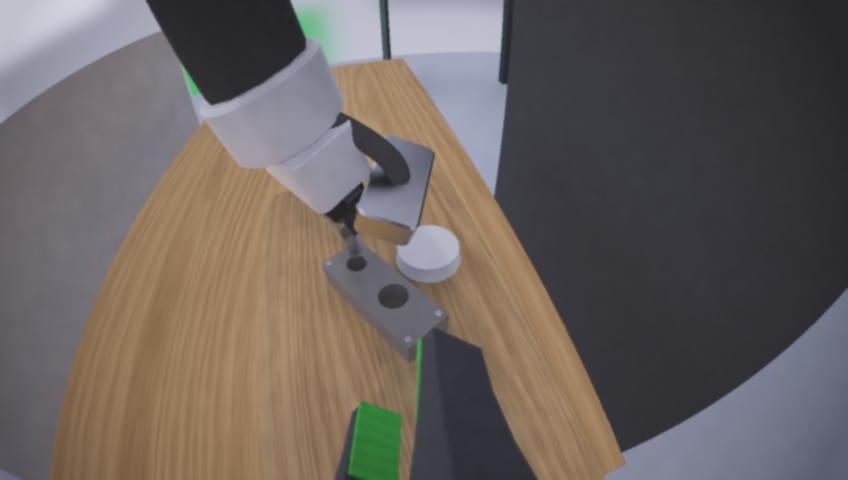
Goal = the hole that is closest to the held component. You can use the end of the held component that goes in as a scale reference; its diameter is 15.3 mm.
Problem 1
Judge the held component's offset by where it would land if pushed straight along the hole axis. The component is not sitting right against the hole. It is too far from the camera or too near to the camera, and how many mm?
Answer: Too far from the camera, by 6.0 mm.
